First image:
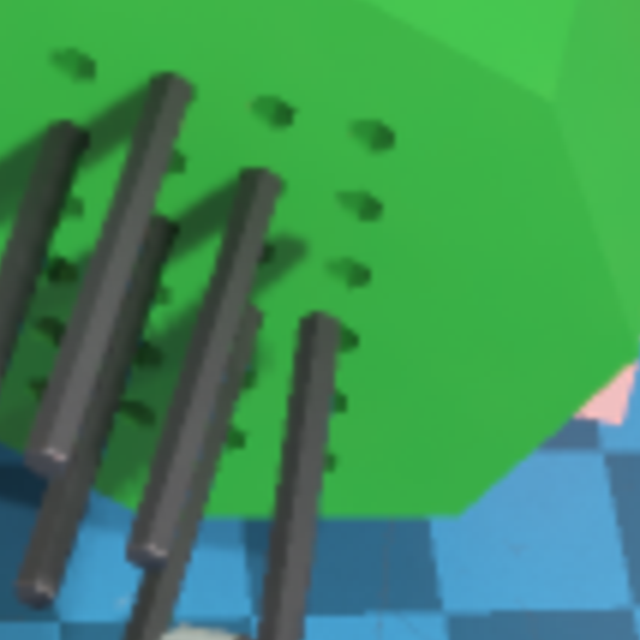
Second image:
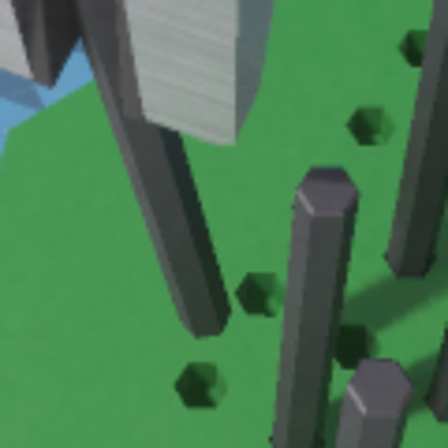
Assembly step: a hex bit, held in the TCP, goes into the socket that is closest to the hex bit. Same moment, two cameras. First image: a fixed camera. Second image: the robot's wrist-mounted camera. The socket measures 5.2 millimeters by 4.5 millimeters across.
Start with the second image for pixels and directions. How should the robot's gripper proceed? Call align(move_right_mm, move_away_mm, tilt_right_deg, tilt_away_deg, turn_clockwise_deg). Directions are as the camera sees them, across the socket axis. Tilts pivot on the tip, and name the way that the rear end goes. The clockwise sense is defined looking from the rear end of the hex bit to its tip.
align(-0.3, 0.4, 8, 0, 9)
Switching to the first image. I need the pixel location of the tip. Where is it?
(320, 324)
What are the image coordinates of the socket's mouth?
(359, 206)
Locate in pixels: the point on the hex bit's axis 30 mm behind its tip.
(289, 564)
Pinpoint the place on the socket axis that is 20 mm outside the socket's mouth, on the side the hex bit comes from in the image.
(316, 359)
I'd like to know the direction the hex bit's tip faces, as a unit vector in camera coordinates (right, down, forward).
[0.14, -0.67, 0.73]
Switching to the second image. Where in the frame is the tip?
(206, 316)
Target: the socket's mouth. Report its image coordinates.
(201, 385)
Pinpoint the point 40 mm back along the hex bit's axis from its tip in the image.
(126, 70)
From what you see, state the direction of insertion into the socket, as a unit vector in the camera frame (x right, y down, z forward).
[-0.02, 0.56, 0.83]
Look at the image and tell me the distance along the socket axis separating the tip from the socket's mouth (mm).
15.9 mm
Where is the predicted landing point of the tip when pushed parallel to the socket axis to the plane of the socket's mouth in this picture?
(205, 390)
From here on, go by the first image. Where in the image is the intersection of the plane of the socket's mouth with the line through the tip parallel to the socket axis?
(354, 203)
